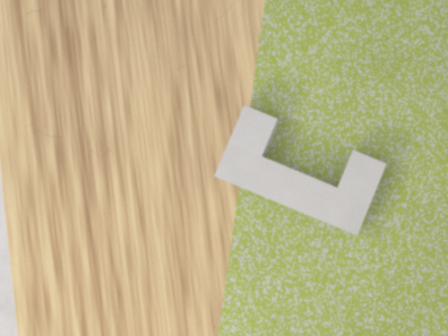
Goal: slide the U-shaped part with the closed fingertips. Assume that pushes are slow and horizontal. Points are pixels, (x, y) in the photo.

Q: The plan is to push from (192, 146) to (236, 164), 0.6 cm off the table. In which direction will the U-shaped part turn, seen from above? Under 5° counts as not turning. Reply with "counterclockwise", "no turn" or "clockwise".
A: no turn
